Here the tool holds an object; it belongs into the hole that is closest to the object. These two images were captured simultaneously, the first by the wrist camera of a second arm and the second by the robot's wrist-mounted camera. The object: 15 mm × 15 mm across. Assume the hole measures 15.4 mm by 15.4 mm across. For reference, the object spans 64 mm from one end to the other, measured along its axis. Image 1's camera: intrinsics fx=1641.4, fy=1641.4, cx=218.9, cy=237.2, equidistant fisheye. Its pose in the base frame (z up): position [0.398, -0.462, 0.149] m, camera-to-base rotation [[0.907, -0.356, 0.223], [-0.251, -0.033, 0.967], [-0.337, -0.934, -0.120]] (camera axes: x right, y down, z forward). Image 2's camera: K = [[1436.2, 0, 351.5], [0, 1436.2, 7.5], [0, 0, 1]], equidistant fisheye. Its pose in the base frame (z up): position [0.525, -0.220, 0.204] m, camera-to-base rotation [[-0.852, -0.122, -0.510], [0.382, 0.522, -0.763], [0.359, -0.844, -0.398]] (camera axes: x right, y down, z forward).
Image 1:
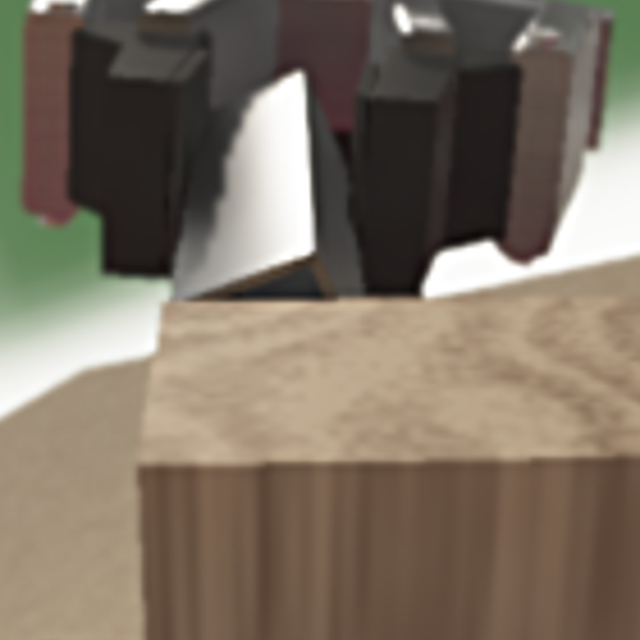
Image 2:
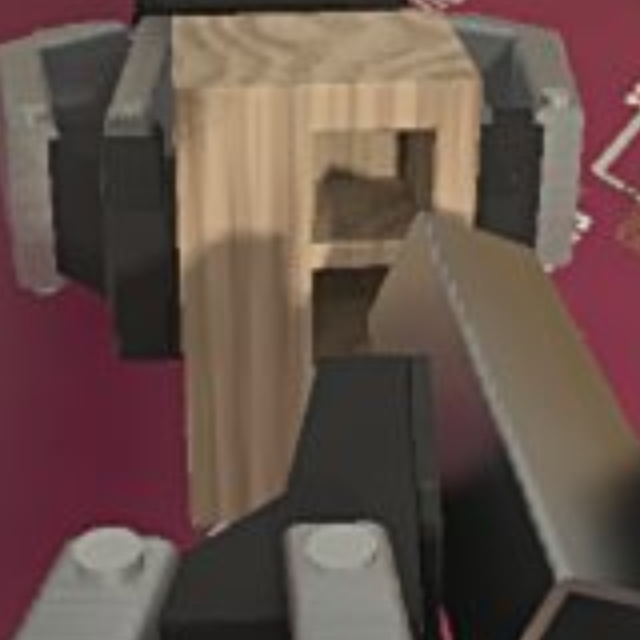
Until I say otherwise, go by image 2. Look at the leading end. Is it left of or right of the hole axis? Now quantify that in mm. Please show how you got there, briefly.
Leading end at (452, 288), hole at (374, 189)
Gap along the axis ≈ 26.6 mm
Pushed straight in, it lands at (412, 186)
Its miss has a component of 36.6 px right
Scale that way ≈ 7.88 px/mm
Offset = 36.6 / 7.88 = 4.6 mm
So: 4.6 mm right

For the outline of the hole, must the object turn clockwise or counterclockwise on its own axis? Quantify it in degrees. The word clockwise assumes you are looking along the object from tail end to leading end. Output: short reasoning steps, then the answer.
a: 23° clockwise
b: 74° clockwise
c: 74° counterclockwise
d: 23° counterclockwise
Across its leading end, its midline runs from (390, 268) to (511, 308)
Matched to the hole, that would run from (385, 291) to (518, 285)
So it's rolled about 23° clockwise
So: d

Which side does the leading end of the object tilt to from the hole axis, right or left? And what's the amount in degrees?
0°

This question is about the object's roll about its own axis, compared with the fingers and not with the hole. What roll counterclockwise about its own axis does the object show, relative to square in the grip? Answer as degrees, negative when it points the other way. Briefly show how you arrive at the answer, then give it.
Across its leading end, its midline runs from (390, 268) to (511, 308)
Square in the fingers, that would run from (385, 295) to (518, 281)
So it's rolled about 26° clockwise
So: -26

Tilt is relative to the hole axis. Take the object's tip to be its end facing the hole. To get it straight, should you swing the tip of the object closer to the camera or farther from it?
closer

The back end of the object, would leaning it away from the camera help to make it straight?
Yes
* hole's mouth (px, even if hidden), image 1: (341, 475)
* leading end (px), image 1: (272, 348)
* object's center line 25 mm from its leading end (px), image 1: (272, 252)
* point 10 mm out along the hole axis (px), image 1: (334, 422)
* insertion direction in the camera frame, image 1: [-0.01, 0.30, -0.95]
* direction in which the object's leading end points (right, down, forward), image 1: [-0.03, 0.34, -0.94]
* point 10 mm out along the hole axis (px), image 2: (386, 224)
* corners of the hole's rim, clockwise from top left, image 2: (314, 135), (436, 131), (431, 240), (313, 245)
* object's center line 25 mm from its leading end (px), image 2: (498, 404)
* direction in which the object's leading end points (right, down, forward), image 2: [-0.11, -0.27, 0.96]
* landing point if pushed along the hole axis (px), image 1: (277, 474)

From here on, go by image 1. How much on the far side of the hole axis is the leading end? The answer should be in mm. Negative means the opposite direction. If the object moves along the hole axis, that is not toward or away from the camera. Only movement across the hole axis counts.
-0.5

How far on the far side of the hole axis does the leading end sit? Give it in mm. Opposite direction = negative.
-0.5
